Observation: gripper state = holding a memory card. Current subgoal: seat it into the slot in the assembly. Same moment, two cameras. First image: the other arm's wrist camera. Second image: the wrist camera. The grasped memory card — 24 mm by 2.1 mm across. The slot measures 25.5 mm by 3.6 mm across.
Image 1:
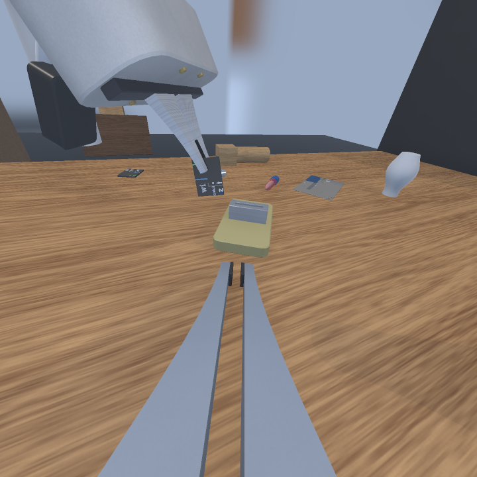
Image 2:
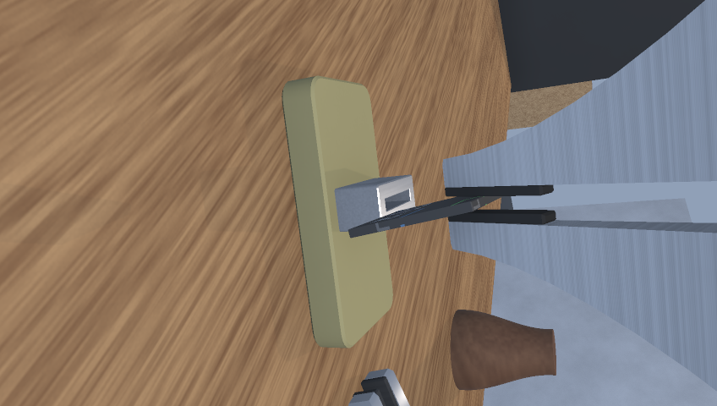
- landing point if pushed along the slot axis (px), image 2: [358, 224]
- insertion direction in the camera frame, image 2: [-0.92, 0.07, 0.39]
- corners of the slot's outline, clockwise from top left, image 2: [385, 199], [409, 189], [410, 199], [386, 211]
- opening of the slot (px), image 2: [398, 199]
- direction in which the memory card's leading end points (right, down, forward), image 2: [-0.79, 0.21, 0.58]
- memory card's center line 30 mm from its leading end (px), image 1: [205, 160]
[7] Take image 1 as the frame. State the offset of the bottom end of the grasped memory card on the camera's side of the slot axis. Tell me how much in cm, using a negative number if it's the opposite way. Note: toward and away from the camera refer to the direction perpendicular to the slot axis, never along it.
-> -0.46
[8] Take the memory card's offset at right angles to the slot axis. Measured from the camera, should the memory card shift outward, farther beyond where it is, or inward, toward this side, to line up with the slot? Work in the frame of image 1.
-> Inward
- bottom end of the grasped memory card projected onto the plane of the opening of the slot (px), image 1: [211, 200]
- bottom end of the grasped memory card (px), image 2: [375, 223]
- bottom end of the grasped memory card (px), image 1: [211, 195]
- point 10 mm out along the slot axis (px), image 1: [250, 194]
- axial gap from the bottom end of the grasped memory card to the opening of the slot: 0.48 cm
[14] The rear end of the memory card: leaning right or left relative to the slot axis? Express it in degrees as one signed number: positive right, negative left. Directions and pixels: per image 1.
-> -10
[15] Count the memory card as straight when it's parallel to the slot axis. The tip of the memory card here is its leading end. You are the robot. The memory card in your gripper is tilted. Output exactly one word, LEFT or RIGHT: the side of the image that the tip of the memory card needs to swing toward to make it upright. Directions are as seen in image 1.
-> LEFT
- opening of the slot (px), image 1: [249, 204]
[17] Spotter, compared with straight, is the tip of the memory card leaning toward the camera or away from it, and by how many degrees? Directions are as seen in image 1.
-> Toward the camera, 12°
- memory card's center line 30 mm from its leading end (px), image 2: [484, 198]
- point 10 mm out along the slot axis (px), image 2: [429, 197]
